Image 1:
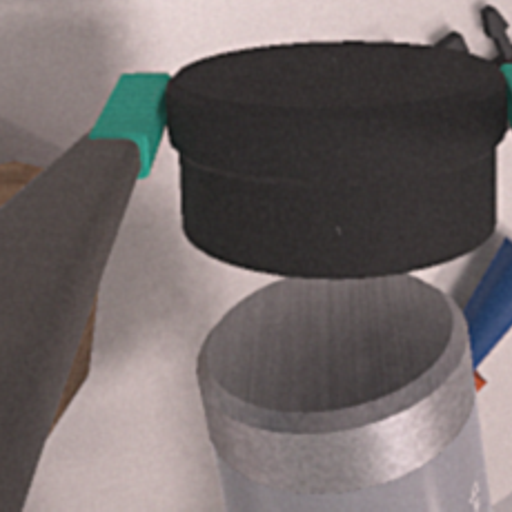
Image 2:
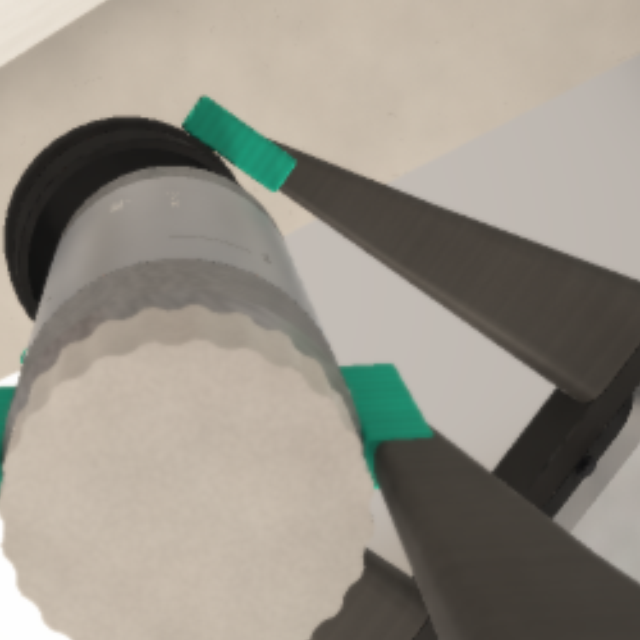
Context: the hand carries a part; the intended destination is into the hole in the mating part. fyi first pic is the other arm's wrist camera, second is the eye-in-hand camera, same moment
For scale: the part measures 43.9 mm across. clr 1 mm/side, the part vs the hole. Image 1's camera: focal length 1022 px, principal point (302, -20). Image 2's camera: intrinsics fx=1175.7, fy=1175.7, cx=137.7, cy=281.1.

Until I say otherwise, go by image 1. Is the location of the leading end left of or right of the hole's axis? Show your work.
Leading end at (328, 330), hole at (338, 217)
Gap along the axis ≈ 18.5 mm
Pushed straight in, it lands at (325, 220)
Its miss has a component of 12.8 px left
Scale that way ≈ 6.3 px/mm
Offset = 12.8 / 6.3 = 2.0 mm
So: Left
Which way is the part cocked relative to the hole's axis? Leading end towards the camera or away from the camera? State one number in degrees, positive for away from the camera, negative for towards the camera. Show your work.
Leading end at (328, 330)
30 mm back along its center line: (356, 487)
If it were straight, that would be at (333, 504)
The difference has a component of 13.9 px away from the camera
At about 3.74 px/mm, that's 13.9 / 3.74 = 3.7 mm
Its back end leans asin(3.7 / 30) = 7° that way, so its leading end points towards the camera
So: -7
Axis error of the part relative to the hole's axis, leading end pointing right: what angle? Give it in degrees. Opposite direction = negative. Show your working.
Leading end at (328, 330)
30 mm back along its center line: (356, 487)
If it were straight, that would be at (333, 504)
The difference has a component of 23.0 px right
At about 6.04 px/mm, that's 23.0 / 6.04 = 3.8 mm
Its back end leans asin(3.8 / 30) = 7° that way, so its leading end points left
So: -7
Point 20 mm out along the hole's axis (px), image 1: (341, 336)
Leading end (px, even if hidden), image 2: (171, 280)
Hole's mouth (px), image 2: (142, 262)
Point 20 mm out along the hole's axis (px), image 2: (161, 288)
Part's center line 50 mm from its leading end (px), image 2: (177, 379)
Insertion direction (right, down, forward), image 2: [-0.17, -0.25, 0.95]
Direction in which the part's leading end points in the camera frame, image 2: [0.01, -0.29, 0.96]
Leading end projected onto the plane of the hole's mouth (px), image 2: (153, 257)
